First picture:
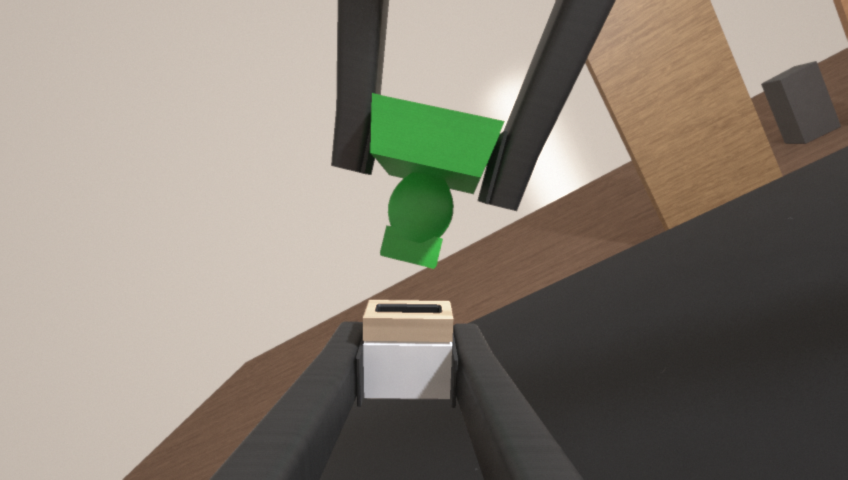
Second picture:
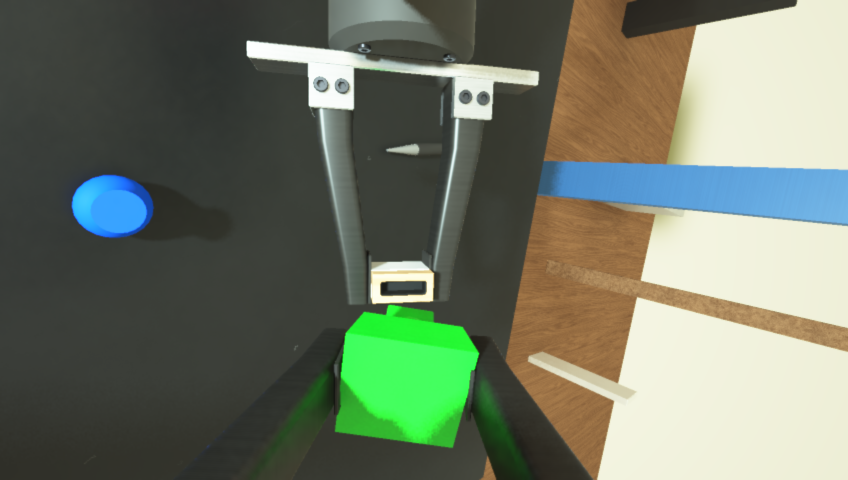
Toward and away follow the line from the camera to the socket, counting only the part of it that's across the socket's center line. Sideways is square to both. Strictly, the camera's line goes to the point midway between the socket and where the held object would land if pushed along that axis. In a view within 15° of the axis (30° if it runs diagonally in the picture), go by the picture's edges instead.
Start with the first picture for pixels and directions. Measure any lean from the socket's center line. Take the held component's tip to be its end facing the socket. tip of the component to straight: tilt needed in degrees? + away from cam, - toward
+14°
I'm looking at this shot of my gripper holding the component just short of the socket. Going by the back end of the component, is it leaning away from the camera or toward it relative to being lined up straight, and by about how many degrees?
Away from the camera, 14°
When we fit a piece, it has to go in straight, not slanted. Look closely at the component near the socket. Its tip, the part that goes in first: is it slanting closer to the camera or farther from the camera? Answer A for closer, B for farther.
A
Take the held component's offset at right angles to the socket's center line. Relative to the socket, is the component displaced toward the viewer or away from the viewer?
Away from the viewer
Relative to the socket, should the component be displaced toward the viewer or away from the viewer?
Toward the viewer
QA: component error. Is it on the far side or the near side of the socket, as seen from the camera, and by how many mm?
Far side, 6.5 mm
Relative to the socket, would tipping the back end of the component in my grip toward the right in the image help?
No
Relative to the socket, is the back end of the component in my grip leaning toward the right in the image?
Yes
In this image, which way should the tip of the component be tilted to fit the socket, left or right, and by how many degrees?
Right, 13 degrees
